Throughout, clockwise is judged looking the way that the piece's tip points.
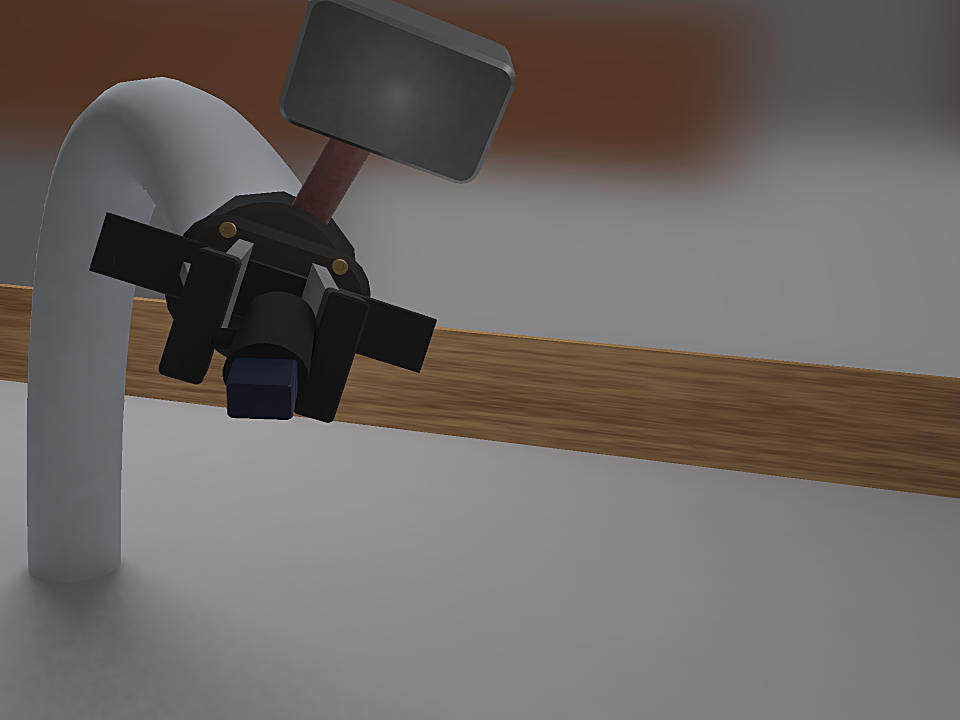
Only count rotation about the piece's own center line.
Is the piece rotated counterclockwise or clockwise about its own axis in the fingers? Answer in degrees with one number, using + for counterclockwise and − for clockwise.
-17
